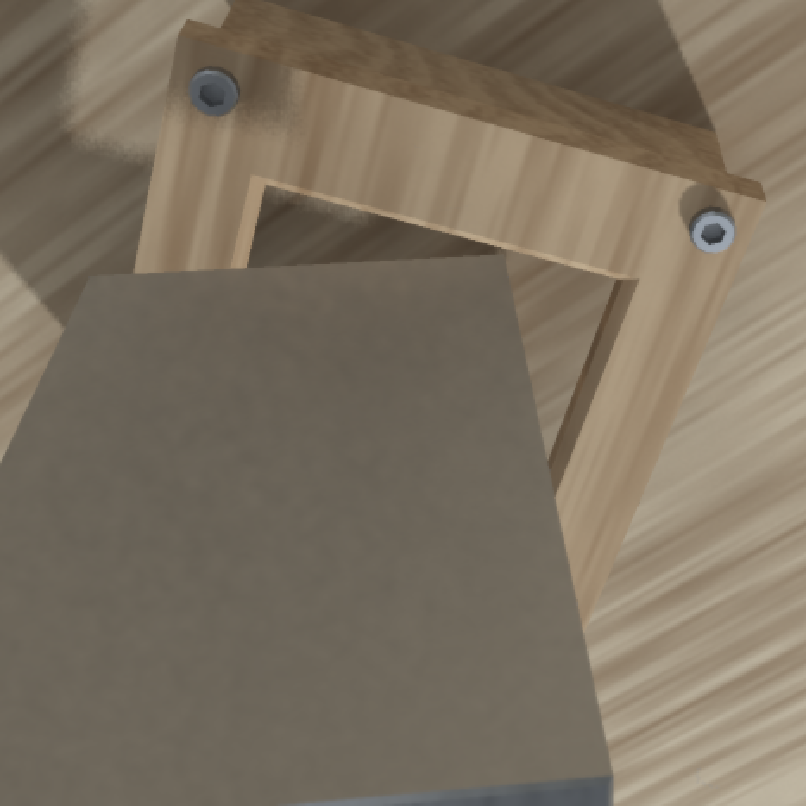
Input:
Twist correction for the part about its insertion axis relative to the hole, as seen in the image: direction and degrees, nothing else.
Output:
clockwise 18°
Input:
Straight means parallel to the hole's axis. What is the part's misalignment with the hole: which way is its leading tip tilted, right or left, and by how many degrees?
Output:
Left, 4 degrees
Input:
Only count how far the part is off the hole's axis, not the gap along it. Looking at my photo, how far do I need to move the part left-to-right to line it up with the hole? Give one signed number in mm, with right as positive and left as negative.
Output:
+9.3 mm
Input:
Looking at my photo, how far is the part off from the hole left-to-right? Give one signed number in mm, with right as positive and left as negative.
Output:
-9.3 mm
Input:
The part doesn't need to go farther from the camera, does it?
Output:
Yes, it does.
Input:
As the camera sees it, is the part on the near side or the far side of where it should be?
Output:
the near side
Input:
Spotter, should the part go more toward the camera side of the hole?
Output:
No
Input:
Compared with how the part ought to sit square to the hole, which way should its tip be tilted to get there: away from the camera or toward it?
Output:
Toward it
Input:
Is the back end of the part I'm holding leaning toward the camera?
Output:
Yes.
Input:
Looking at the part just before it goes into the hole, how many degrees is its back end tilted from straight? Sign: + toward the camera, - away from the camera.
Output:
+8°
